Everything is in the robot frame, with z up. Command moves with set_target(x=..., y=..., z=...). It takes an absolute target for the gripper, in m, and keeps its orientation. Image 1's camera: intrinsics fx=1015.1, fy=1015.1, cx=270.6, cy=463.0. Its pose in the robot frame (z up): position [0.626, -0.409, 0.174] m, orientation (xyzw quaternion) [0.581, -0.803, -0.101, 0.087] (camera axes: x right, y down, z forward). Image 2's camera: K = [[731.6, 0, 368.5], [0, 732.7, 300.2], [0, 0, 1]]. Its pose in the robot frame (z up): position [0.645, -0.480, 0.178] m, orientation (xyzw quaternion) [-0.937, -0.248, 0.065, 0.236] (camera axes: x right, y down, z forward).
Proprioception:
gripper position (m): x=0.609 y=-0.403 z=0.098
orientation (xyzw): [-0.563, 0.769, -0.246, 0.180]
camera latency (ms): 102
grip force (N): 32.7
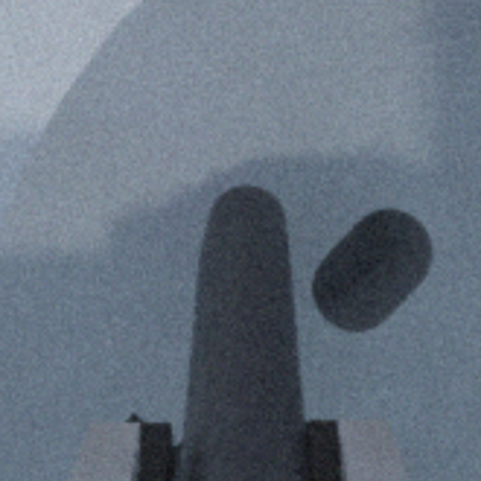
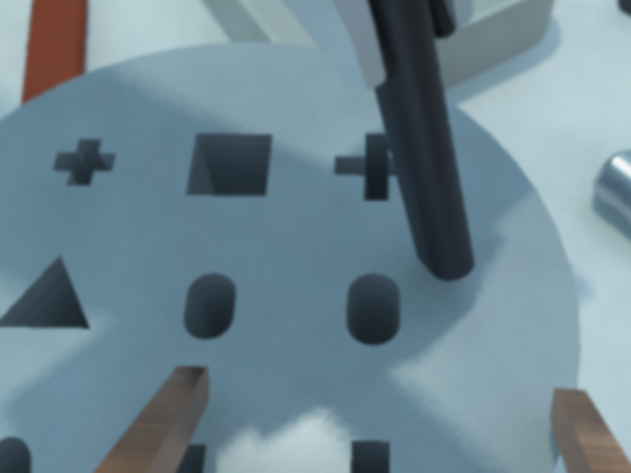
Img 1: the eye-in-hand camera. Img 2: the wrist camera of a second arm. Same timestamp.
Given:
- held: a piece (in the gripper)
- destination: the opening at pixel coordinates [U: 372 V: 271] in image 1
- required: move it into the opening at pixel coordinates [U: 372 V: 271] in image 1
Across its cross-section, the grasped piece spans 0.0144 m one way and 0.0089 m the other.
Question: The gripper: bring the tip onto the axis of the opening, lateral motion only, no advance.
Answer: set_target(x=0.601, y=-0.417, z=0.098)
